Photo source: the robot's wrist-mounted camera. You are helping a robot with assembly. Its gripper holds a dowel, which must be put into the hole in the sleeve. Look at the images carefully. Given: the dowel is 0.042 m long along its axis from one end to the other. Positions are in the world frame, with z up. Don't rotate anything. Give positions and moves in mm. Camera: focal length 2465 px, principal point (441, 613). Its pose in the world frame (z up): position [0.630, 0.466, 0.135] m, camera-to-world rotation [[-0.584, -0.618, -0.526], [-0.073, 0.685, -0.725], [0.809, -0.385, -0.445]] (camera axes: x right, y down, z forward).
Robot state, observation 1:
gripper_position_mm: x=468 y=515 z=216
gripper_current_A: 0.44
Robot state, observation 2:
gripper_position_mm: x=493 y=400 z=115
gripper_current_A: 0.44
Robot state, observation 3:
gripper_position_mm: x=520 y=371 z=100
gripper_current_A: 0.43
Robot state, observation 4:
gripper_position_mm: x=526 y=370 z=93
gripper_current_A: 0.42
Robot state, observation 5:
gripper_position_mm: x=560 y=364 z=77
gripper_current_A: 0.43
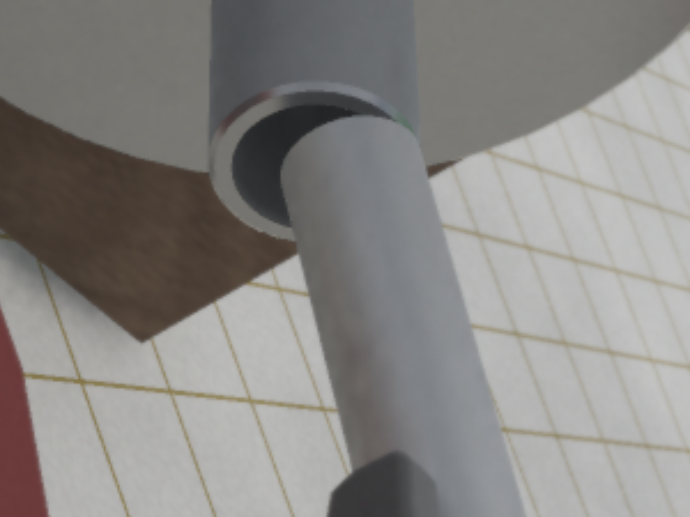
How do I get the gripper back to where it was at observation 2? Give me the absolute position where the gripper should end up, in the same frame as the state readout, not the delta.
x=493 y=400 z=115
